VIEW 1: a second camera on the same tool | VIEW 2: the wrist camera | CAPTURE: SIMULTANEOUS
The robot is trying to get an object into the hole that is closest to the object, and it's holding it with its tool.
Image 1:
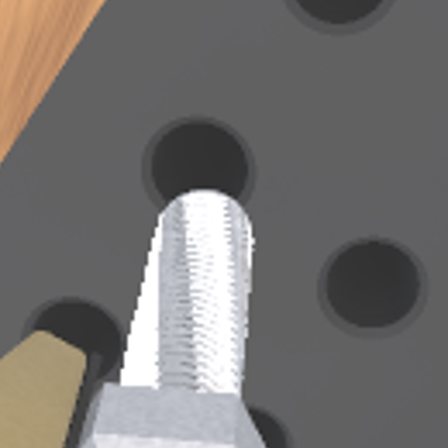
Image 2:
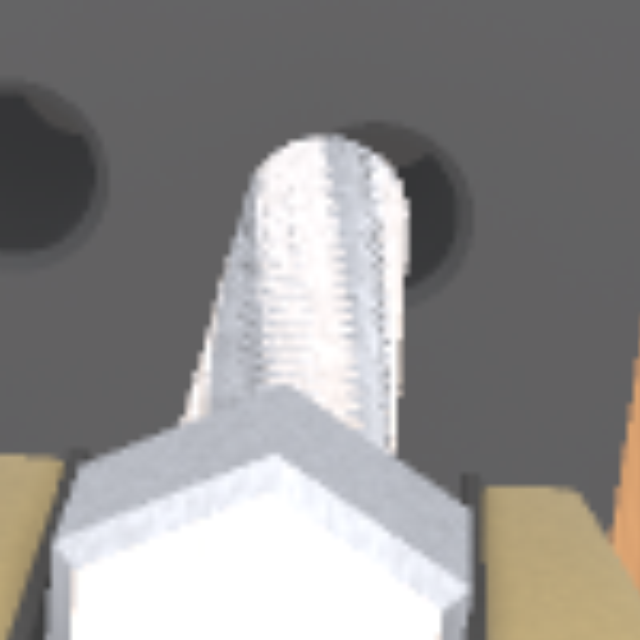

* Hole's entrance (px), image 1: (198, 172)
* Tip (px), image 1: (205, 233)
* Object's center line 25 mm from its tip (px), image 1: (193, 309)
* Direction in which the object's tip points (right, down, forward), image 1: [0.01, -0.43, 0.90]
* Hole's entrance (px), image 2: (376, 219)
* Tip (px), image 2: (325, 212)
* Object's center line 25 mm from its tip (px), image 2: (307, 325)
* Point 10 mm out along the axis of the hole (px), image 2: (374, 252)
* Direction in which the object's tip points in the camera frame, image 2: [0.00, -0.36, 0.93]
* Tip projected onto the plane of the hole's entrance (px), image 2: (330, 180)
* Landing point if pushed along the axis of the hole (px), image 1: (211, 204)
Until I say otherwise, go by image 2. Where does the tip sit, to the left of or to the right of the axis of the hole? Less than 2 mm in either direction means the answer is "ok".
Left
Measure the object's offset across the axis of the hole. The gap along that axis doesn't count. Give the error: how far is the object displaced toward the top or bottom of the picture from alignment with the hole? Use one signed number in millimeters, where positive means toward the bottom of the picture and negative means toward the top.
-3 mm
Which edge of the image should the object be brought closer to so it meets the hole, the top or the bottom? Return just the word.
bottom
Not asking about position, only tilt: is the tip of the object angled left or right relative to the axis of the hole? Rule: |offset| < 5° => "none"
none
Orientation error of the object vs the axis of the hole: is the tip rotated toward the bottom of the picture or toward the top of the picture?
Up
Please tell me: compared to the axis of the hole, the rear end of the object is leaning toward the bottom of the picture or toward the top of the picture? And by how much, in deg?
3° down
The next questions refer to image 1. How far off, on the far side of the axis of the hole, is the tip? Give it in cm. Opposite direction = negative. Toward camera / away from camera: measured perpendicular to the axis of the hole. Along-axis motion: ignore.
0.4
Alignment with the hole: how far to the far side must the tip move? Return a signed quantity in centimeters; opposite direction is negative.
-0.4
